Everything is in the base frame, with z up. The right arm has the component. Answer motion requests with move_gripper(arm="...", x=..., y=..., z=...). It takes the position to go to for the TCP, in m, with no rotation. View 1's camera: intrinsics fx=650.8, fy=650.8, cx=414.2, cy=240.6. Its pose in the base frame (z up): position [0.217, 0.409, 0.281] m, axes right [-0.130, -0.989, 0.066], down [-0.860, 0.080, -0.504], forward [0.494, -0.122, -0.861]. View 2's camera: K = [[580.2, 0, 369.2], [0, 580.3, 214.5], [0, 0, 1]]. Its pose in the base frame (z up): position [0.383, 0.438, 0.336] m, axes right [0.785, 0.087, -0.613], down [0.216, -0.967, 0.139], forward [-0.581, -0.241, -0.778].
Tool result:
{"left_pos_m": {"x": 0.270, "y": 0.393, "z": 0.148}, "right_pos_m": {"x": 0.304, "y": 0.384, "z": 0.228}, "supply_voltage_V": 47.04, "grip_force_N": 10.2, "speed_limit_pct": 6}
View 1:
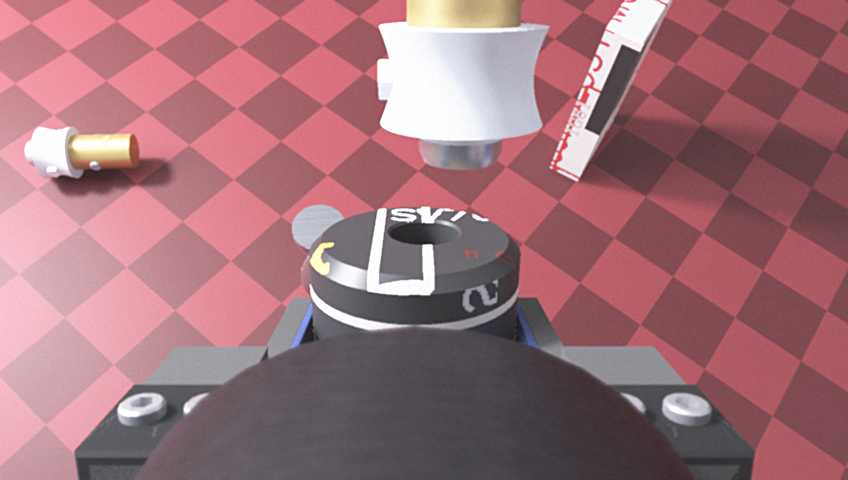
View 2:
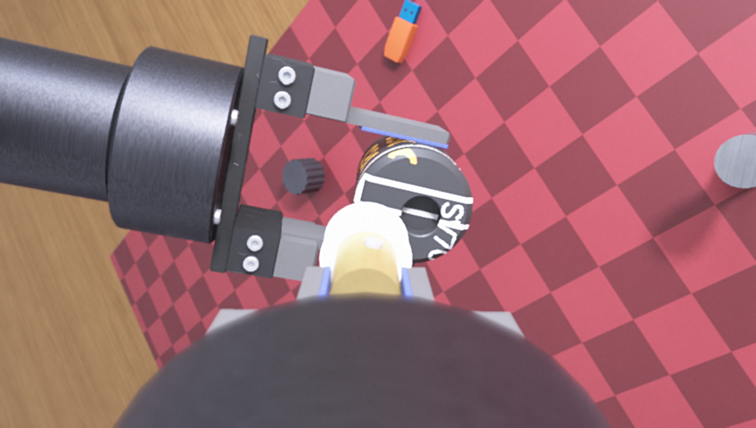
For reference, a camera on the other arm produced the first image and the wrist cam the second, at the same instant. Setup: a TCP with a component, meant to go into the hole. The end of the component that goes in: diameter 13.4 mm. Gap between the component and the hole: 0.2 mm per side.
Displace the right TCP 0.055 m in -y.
move_gripper(arm="right", x=0.304, y=0.329, z=0.228)
